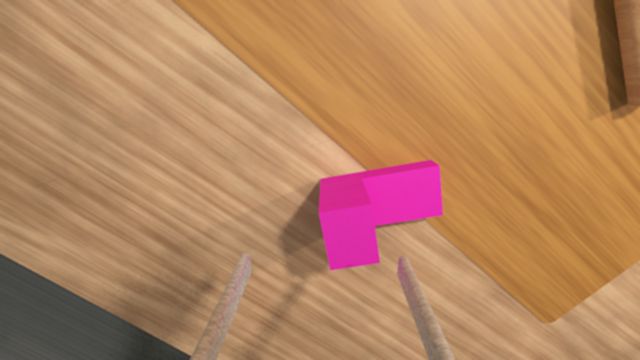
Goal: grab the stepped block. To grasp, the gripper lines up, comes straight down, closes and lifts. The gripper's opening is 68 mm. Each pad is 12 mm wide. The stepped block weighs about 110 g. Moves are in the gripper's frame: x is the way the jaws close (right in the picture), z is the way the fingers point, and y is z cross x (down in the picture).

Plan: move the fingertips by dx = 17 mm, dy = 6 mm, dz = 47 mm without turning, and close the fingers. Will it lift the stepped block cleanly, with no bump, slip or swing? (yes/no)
yes

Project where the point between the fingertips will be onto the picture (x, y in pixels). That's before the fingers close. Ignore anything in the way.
(352, 230)
